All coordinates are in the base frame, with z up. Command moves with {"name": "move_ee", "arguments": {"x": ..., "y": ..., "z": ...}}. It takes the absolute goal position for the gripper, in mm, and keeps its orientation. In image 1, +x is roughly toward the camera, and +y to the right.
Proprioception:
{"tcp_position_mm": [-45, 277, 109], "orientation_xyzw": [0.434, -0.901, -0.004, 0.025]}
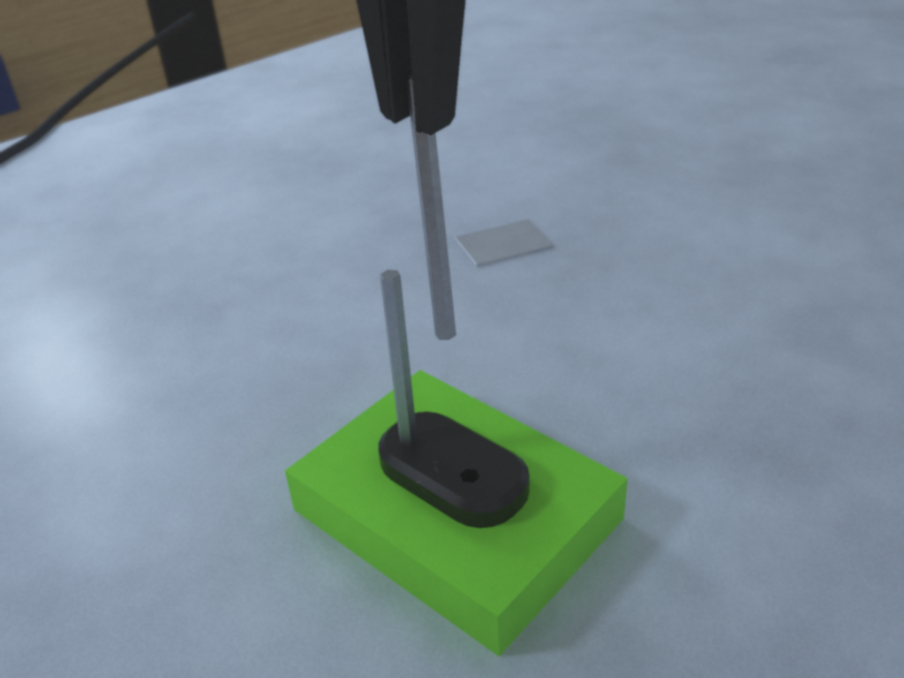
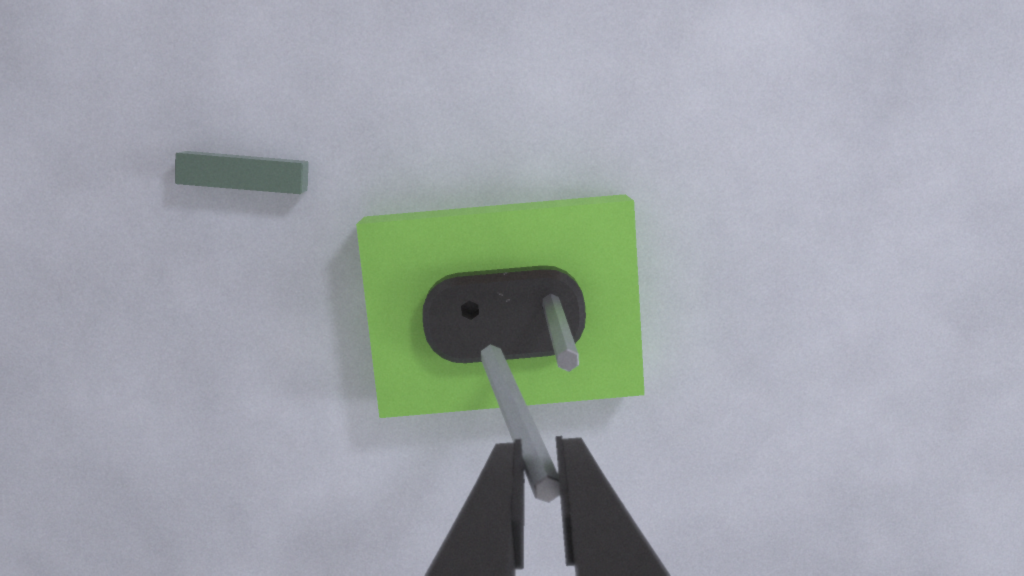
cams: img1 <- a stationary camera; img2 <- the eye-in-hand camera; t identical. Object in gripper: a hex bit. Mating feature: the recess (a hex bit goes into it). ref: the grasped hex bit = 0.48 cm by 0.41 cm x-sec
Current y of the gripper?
277 mm

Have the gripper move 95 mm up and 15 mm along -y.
{"name": "move_ee", "arguments": {"x": -45, "y": 262, "z": 204}}
